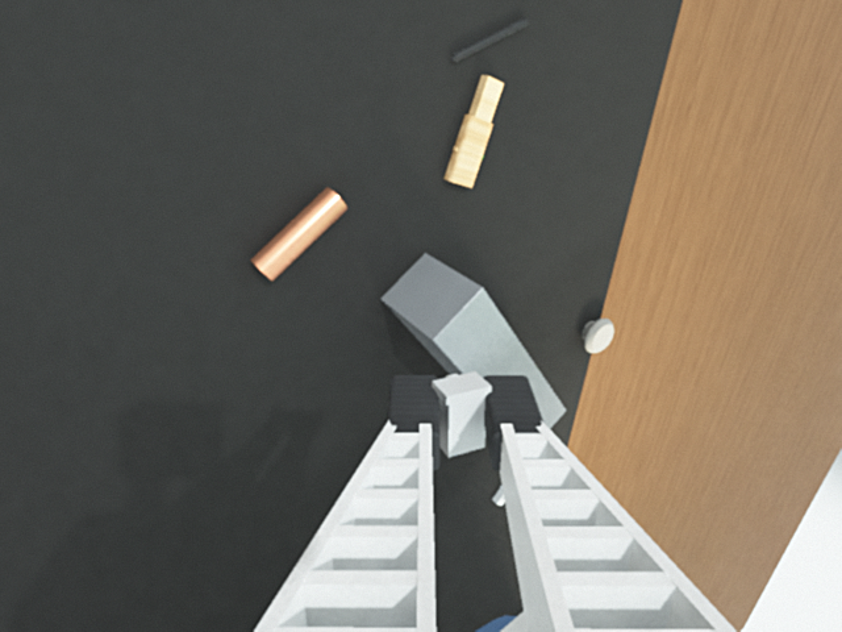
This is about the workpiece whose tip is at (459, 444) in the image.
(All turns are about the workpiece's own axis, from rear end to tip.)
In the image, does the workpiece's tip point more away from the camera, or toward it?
away
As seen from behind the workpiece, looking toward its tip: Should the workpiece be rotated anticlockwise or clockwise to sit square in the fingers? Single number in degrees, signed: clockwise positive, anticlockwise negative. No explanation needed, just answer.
24
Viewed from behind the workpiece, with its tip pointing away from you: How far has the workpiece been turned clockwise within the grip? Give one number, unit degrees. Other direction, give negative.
-24
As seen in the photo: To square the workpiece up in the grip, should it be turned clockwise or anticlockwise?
clockwise
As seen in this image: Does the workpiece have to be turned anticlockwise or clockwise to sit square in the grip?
clockwise
